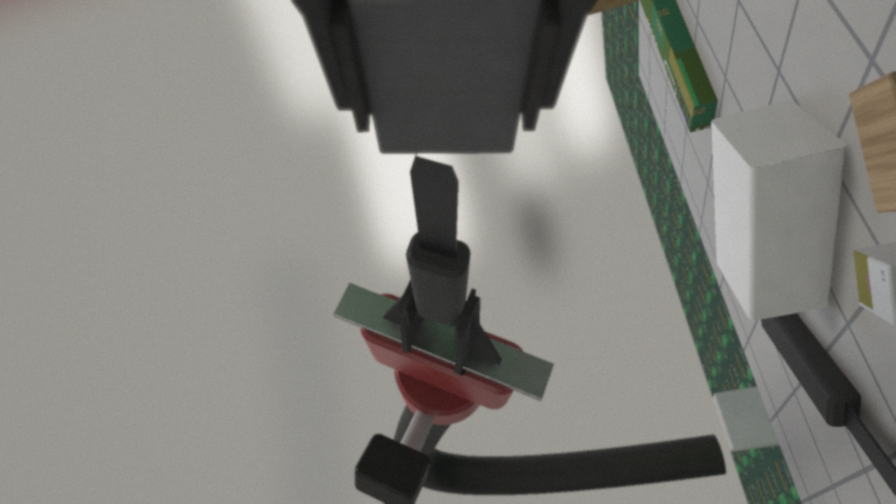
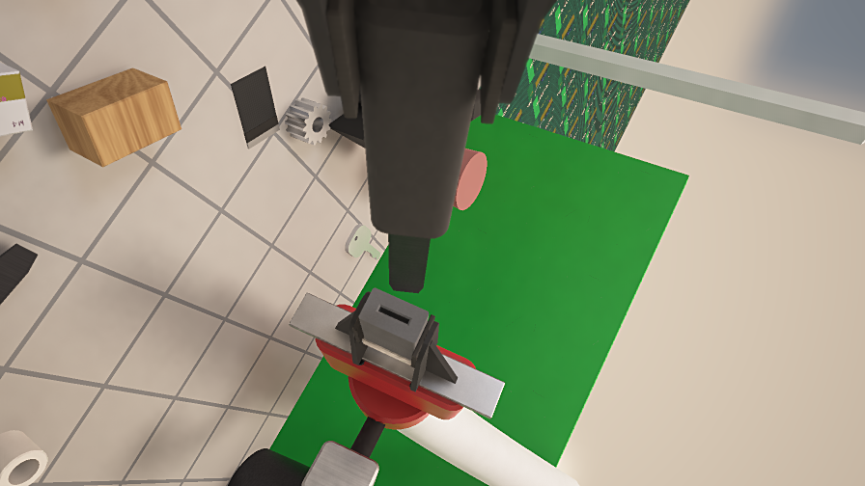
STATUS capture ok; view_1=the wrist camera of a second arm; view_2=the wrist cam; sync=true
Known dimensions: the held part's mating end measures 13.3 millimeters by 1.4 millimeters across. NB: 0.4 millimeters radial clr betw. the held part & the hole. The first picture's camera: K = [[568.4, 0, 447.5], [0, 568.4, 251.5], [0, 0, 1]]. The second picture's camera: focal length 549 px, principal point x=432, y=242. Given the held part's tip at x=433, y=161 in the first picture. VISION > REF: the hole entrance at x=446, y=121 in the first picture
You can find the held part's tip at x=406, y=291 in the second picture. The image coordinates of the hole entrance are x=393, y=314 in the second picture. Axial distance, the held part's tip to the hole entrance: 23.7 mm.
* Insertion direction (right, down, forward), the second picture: [-0.05, 0.39, 0.92]
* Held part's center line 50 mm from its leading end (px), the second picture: x=409, y=237
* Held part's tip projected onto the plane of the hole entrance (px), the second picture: x=405, y=307
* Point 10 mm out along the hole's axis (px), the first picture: x=446, y=148
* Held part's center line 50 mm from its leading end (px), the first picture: x=437, y=236
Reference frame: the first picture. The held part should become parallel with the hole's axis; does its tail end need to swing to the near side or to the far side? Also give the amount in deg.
Near side, 2 degrees
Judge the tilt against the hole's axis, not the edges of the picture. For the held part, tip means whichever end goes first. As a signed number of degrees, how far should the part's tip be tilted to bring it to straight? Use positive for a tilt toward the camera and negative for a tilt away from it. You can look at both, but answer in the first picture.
-2°
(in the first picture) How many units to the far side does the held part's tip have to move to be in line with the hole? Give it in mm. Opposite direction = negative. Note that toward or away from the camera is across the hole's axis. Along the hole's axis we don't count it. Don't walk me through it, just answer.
-5
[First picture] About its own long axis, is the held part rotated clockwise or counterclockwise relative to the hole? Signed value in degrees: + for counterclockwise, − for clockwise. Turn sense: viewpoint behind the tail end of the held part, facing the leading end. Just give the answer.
18
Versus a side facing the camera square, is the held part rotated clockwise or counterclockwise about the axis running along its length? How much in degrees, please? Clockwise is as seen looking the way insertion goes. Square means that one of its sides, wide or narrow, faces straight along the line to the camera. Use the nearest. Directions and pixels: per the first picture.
Counterclockwise, 21 degrees
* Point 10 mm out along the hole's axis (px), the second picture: x=393, y=308
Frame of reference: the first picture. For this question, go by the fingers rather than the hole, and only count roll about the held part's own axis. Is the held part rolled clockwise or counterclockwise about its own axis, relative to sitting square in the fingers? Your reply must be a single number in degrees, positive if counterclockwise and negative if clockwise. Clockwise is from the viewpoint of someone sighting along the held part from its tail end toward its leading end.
-4
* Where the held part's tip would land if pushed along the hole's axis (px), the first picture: x=430, y=101
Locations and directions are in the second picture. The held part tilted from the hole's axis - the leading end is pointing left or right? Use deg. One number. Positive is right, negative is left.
-1
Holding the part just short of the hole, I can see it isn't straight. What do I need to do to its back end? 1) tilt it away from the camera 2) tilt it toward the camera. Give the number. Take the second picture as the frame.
2
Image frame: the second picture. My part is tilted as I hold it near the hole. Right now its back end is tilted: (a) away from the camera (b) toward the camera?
a
